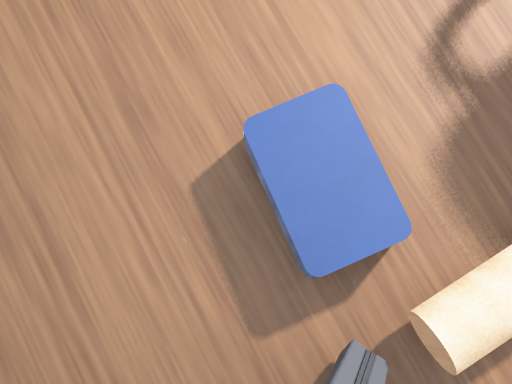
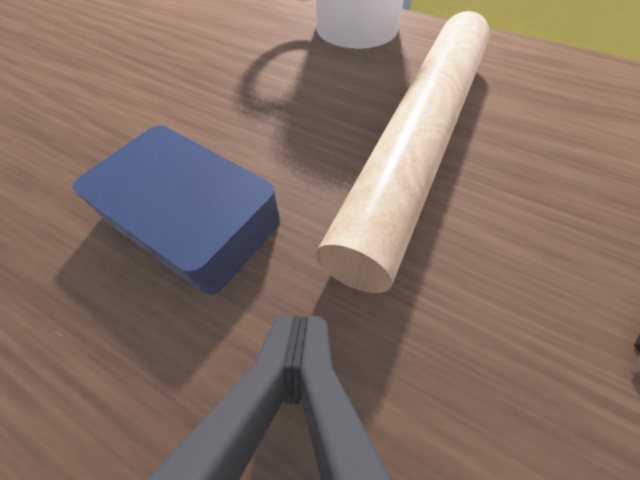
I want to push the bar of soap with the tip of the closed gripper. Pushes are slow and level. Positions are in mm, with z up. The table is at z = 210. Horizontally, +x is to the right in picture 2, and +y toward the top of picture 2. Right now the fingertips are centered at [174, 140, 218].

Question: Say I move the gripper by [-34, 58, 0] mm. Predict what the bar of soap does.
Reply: It slides, and turns counterclockwise by about 15° (seen from above).

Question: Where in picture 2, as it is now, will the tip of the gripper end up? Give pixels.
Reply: [235, 212]

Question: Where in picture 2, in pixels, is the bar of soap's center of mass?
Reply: [182, 203]
